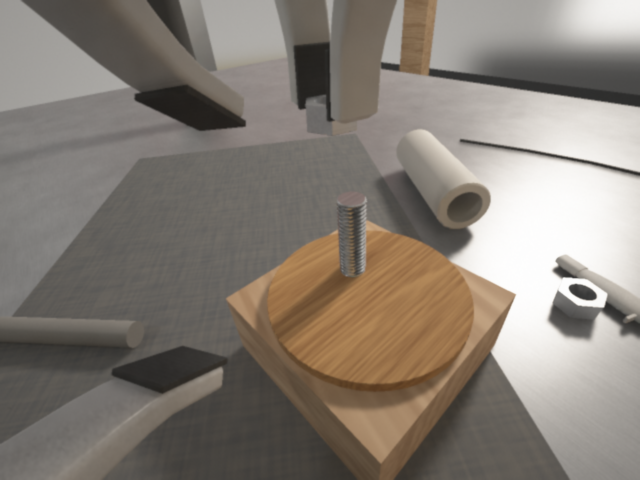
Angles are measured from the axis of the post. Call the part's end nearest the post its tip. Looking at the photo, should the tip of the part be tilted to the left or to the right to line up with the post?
To the right.
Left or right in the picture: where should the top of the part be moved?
Left
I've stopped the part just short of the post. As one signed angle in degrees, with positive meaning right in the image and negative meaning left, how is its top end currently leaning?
2°
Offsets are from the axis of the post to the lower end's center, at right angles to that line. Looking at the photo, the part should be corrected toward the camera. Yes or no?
Yes
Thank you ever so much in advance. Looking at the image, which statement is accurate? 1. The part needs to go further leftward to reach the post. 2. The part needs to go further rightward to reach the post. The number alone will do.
2
